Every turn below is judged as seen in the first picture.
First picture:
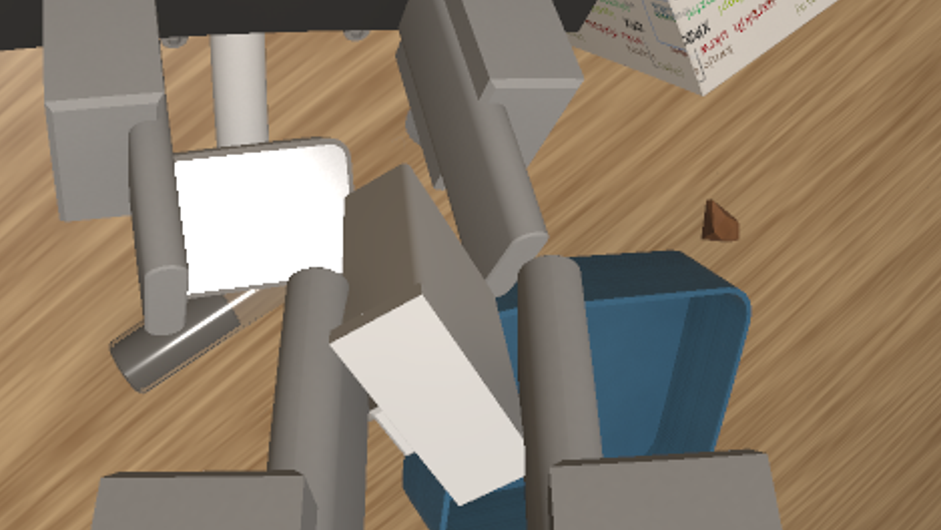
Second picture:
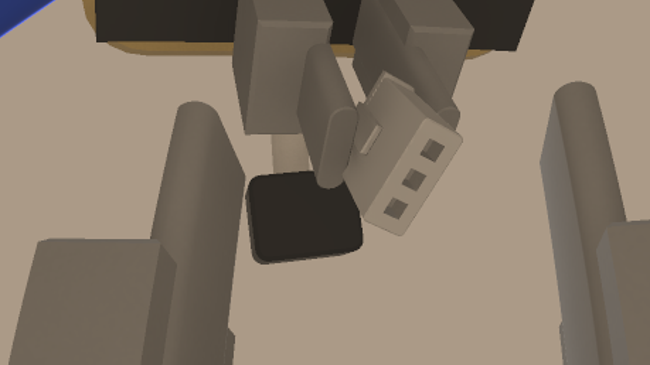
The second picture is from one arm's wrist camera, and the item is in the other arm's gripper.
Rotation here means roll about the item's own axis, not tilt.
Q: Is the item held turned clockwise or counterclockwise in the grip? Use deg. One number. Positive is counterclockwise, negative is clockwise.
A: +26
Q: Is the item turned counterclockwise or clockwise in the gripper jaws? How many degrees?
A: Counterclockwise, 26°
